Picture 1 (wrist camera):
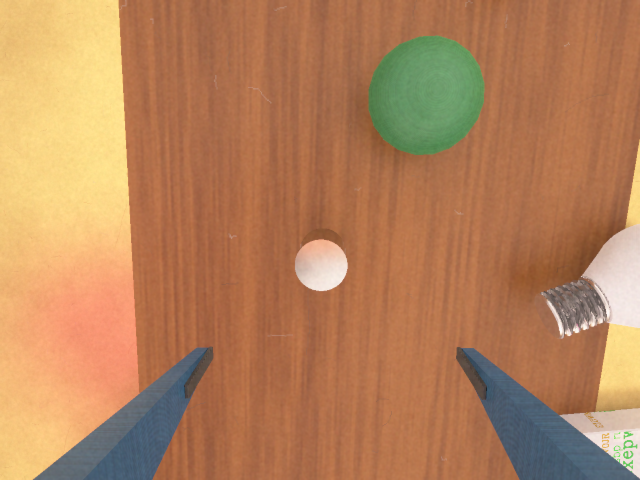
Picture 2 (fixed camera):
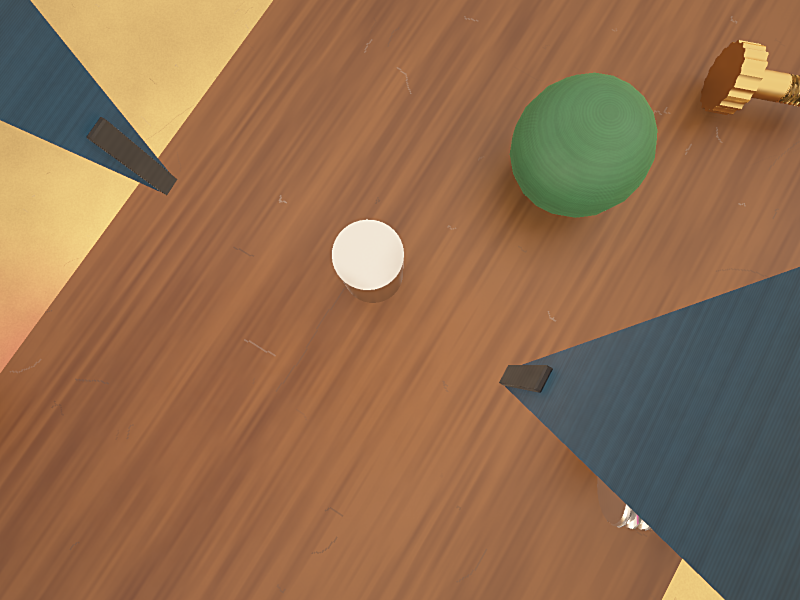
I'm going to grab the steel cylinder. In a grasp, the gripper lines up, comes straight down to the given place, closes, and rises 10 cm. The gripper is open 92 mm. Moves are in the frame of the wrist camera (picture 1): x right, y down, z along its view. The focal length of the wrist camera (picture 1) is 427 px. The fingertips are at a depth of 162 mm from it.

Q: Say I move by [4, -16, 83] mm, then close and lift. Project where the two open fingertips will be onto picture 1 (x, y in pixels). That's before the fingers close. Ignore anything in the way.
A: [257, 286] and [417, 286]

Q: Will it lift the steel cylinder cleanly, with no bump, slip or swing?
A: No.

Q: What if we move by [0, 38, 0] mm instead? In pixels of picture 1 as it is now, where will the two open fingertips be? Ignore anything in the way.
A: [213, 452] and [456, 454]

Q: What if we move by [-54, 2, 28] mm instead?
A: [107, 340] and [312, 340]

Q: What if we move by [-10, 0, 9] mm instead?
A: [194, 346] and [423, 346]

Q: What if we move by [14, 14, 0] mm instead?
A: [250, 388] and [494, 390]
